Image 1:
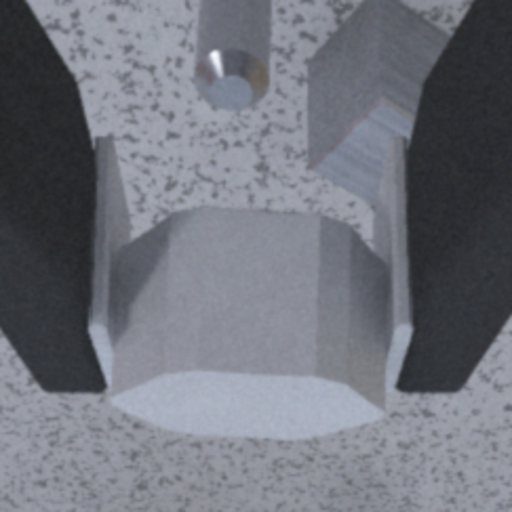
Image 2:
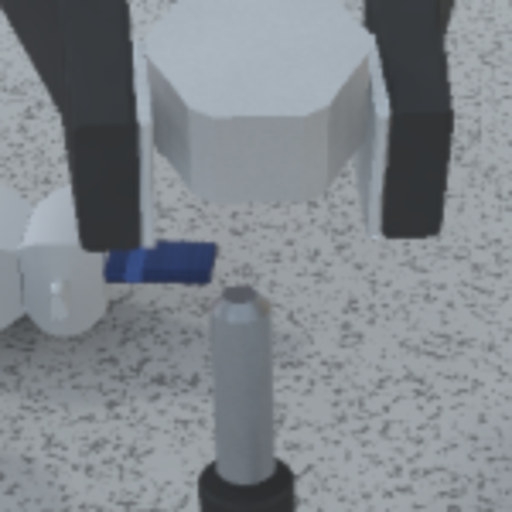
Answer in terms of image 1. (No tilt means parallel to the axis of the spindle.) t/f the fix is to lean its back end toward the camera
true
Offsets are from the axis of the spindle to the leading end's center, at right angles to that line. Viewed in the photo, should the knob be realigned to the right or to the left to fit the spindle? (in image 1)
Left
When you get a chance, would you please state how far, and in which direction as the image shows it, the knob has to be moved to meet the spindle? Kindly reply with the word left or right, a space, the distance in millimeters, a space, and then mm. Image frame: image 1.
left 2.9 mm
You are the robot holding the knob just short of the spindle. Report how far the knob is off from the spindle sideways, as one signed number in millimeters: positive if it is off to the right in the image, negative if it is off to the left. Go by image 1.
+2.9 mm
